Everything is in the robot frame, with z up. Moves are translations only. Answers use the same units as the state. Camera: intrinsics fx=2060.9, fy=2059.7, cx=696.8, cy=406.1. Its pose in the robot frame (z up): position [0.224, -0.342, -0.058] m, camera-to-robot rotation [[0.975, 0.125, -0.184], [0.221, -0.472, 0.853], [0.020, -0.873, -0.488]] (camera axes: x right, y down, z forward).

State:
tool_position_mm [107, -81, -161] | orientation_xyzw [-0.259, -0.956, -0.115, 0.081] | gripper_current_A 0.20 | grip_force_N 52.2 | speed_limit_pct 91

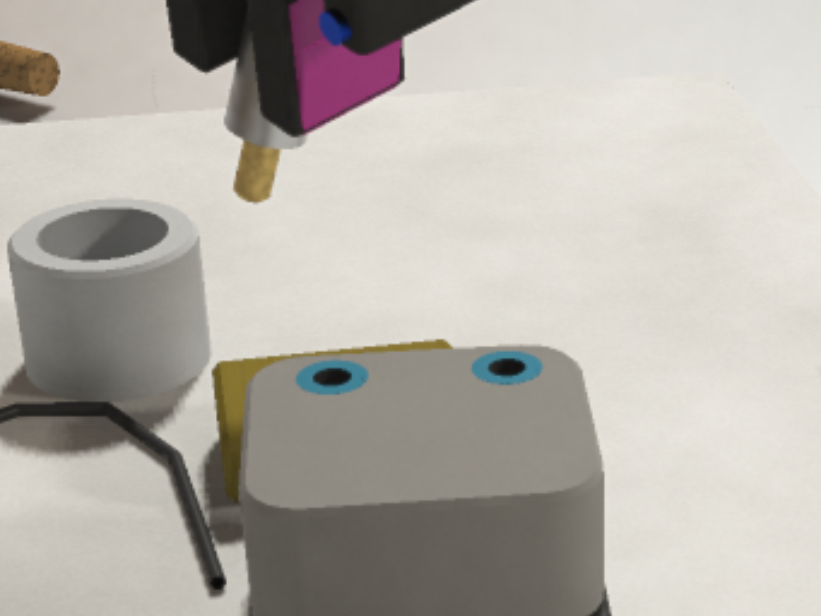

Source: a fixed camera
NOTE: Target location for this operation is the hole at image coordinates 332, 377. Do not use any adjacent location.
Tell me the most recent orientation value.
[-0.259, -0.956, -0.115, 0.081]
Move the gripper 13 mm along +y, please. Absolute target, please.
[107, -68, -161]
